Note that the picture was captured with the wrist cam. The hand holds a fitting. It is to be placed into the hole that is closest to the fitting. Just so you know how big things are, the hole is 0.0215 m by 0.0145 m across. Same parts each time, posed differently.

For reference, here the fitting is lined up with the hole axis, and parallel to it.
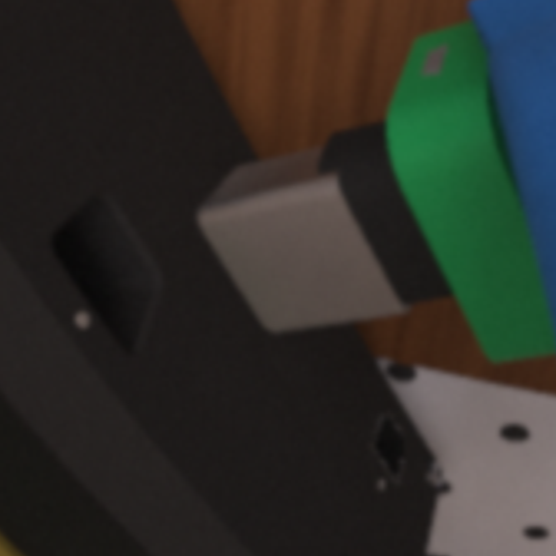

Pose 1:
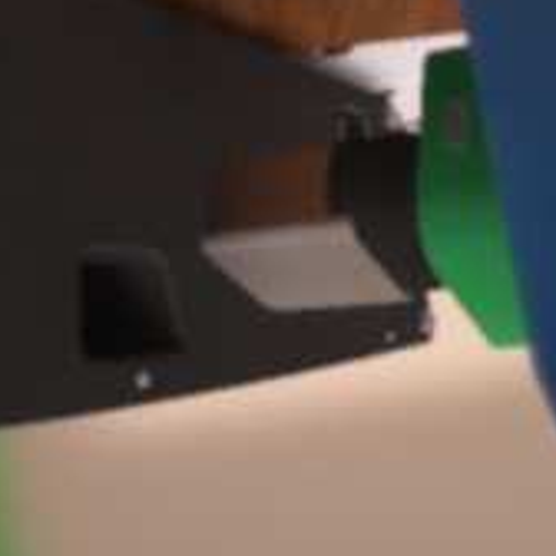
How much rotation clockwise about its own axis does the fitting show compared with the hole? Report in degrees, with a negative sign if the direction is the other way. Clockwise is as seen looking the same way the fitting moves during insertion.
24
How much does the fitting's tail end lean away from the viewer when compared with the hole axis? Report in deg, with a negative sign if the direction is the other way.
4
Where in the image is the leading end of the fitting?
(242, 233)
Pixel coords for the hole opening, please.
(131, 302)
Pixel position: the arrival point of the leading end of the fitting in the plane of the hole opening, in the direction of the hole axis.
(124, 255)
